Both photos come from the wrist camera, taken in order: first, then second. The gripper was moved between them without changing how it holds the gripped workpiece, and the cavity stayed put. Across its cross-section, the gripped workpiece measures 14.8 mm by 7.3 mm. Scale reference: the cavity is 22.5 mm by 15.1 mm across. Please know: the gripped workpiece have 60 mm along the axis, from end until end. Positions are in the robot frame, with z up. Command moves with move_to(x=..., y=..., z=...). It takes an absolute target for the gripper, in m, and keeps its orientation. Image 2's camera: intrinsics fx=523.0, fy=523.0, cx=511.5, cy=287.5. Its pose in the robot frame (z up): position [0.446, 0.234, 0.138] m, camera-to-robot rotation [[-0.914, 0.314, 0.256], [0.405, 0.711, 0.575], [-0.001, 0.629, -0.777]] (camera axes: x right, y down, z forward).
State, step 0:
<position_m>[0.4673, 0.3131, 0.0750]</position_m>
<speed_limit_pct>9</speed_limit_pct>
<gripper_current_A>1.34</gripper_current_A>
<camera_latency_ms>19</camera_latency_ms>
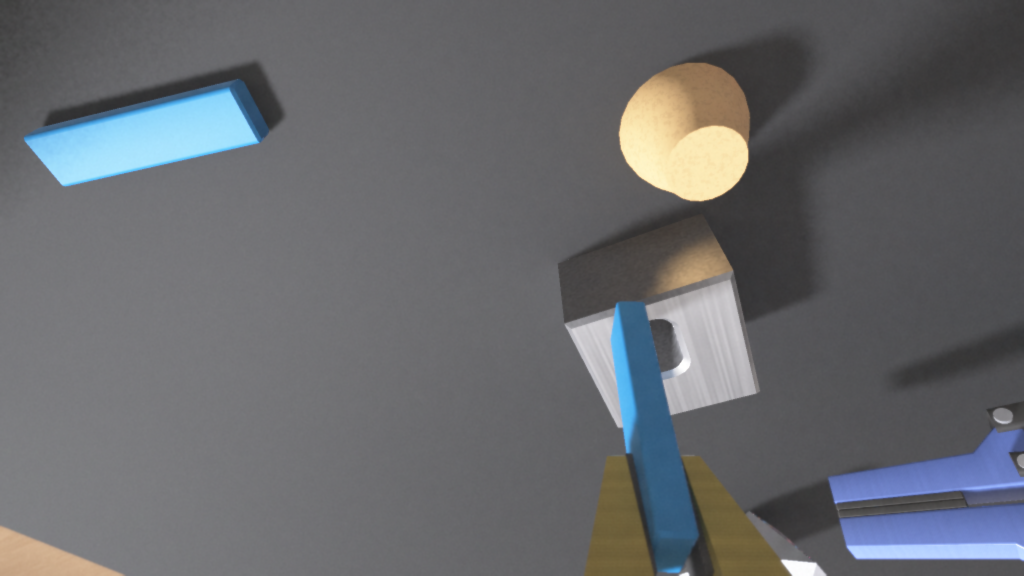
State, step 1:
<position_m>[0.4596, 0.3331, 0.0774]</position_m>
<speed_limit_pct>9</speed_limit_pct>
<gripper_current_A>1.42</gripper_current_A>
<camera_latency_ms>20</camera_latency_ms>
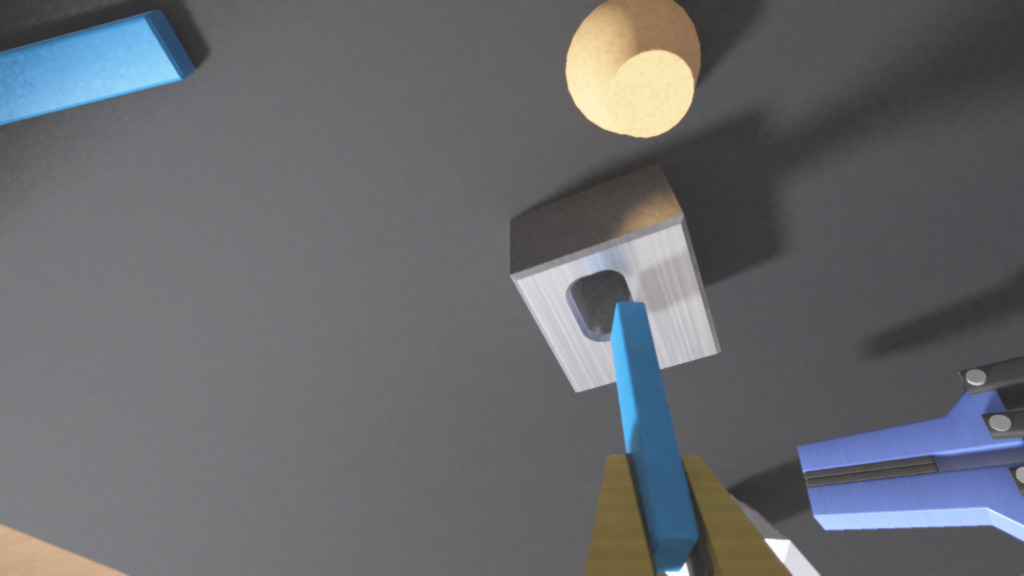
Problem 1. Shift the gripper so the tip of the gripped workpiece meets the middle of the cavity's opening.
move_to(x=0.4641, y=0.3324, z=0.0708)
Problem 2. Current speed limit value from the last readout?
9%
